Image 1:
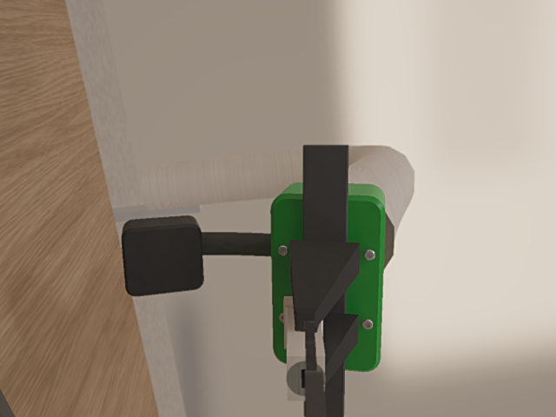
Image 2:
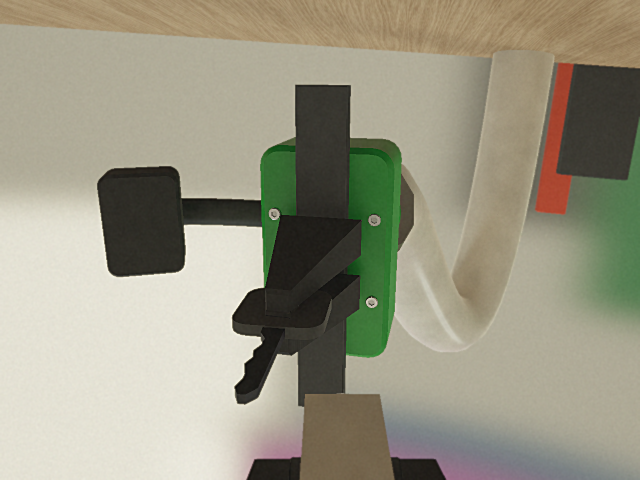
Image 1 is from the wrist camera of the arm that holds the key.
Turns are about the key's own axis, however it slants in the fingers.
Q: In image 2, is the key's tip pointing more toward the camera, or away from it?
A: toward
